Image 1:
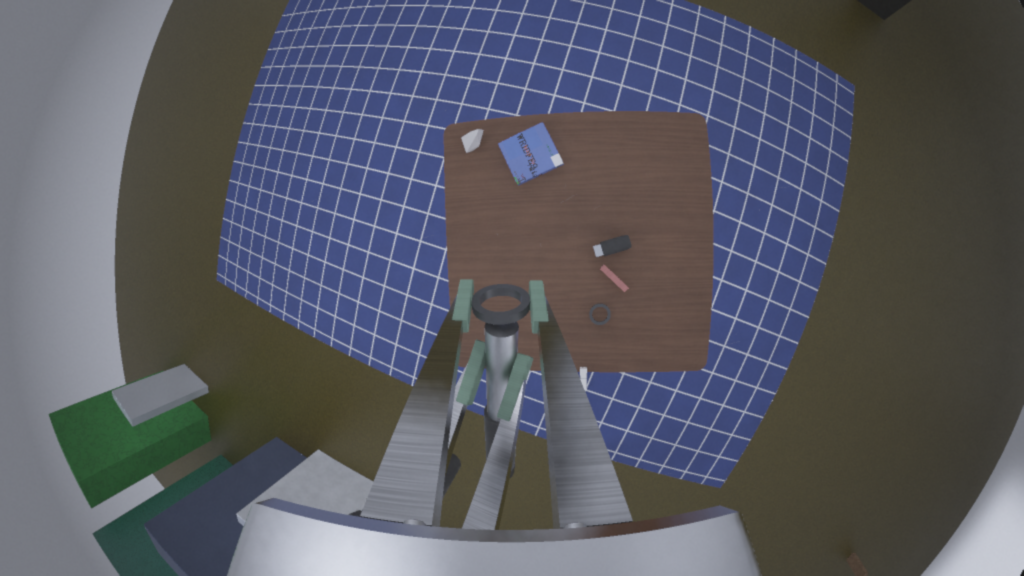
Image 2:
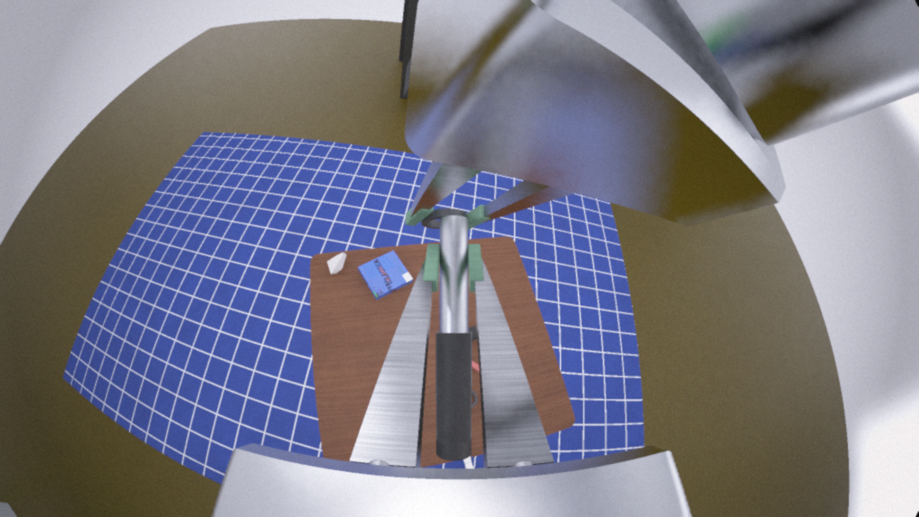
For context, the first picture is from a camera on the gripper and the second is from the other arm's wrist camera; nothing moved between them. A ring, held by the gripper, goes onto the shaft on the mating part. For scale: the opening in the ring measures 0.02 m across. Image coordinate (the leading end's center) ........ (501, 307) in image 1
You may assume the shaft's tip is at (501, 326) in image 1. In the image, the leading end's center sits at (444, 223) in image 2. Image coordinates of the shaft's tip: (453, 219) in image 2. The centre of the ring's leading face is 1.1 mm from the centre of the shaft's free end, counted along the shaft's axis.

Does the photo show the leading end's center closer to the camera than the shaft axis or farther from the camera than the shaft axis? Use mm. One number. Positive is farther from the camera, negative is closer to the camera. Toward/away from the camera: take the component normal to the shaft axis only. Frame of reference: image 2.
+12

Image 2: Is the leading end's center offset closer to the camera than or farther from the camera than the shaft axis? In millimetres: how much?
Farther, 12 mm

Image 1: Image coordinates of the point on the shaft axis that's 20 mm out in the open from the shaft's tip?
(502, 288)

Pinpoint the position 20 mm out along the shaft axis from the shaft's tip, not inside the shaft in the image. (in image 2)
(453, 185)

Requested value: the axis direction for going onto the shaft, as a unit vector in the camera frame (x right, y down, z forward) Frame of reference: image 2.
[0.00, 0.99, -0.16]

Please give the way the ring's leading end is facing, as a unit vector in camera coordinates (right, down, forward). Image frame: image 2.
[0.06, 0.99, -0.16]

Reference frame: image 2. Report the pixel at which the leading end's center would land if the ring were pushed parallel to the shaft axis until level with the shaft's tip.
(444, 224)

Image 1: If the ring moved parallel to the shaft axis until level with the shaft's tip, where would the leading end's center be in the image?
(501, 309)
